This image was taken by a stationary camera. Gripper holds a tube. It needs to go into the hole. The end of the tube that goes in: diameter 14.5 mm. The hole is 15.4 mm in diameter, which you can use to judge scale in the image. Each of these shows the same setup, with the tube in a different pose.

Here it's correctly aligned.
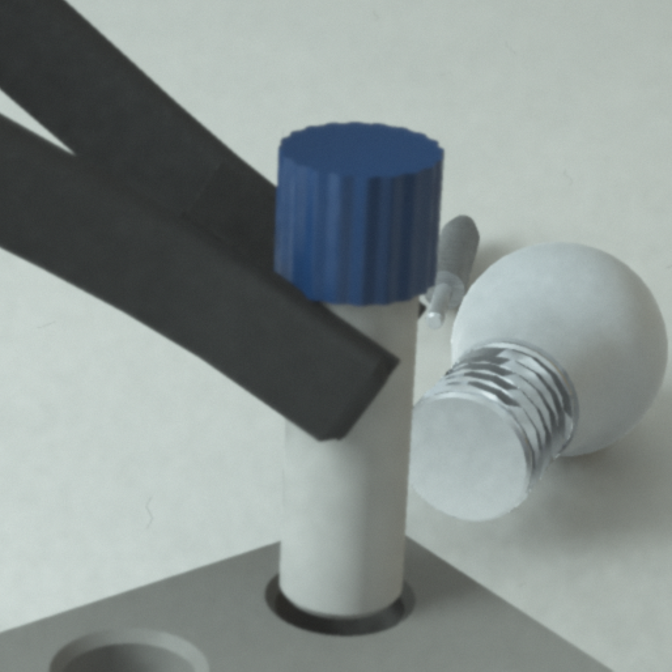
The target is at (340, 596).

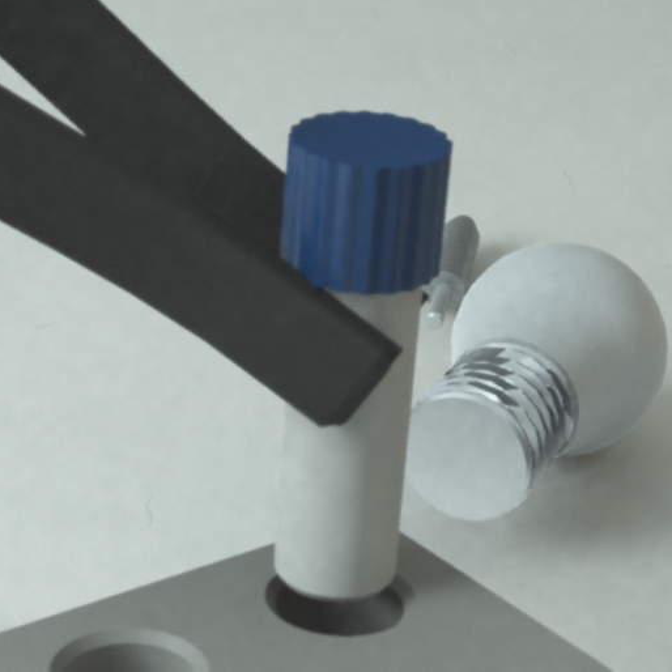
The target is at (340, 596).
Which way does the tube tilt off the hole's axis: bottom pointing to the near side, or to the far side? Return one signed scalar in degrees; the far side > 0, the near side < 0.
1
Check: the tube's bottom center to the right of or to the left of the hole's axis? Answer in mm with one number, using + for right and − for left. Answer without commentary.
-0.8
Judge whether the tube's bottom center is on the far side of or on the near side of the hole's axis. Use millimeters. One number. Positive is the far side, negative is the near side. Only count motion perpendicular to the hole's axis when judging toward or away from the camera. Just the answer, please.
3.5
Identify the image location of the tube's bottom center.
(334, 573)

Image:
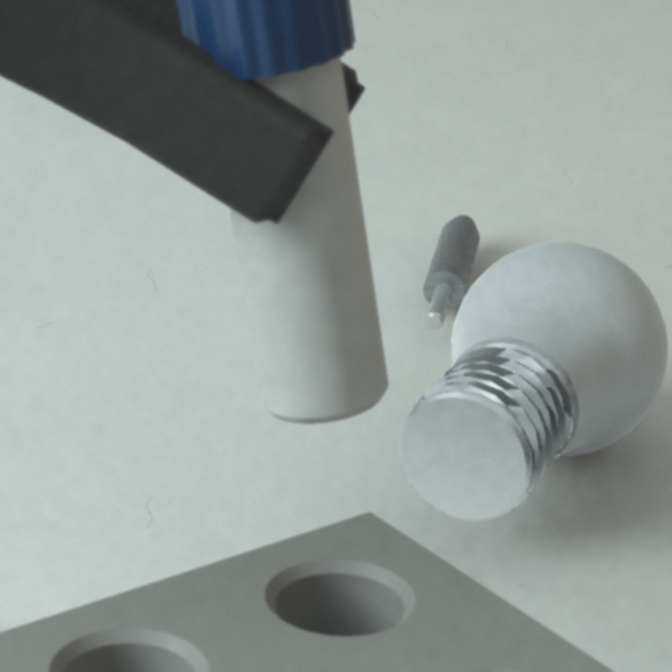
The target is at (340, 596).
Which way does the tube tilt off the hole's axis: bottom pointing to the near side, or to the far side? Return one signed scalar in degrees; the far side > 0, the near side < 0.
-2
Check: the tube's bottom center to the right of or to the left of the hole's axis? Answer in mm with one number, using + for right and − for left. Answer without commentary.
-2.6
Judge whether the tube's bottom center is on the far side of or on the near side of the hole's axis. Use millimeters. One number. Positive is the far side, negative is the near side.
-2.3
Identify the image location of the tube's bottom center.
(326, 399)

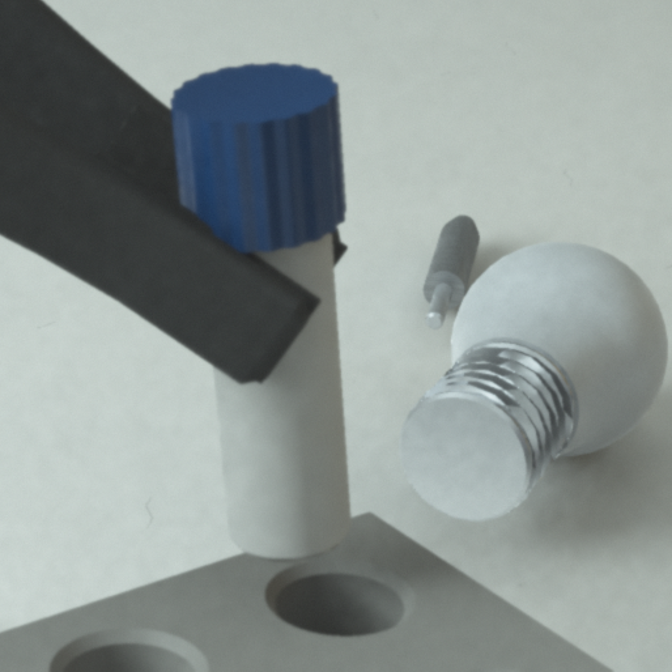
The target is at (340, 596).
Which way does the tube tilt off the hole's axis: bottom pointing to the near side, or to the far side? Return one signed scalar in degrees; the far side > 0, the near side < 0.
3
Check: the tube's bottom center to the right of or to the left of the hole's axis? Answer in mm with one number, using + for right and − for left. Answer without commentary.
-6.2
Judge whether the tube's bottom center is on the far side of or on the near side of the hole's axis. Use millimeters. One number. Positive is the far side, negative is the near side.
1.4
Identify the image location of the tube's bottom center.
(290, 532)

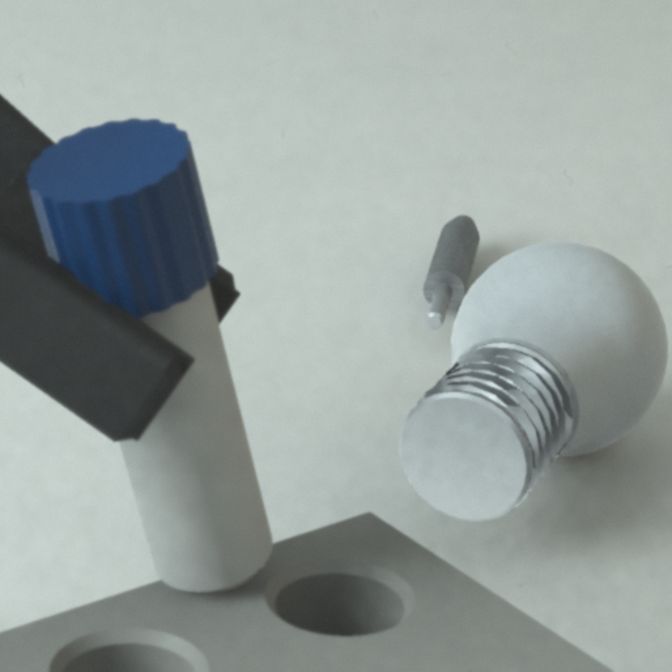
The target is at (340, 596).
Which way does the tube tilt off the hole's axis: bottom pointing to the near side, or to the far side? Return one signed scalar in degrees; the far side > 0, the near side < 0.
9
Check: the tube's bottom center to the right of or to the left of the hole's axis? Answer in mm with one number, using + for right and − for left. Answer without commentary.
-15.0
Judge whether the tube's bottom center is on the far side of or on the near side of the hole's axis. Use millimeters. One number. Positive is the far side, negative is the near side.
4.0
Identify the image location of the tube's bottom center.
(215, 559)

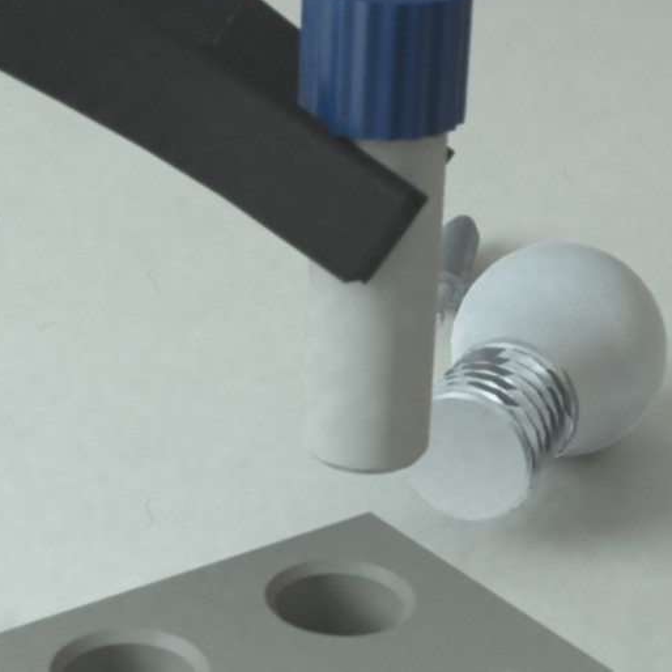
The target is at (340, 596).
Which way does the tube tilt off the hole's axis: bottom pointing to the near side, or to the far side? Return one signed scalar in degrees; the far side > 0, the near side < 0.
0
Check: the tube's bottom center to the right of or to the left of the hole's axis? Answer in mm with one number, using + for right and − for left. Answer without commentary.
2.1
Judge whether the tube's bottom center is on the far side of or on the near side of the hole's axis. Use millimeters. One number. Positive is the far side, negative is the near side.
-0.4
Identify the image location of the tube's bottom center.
(365, 447)
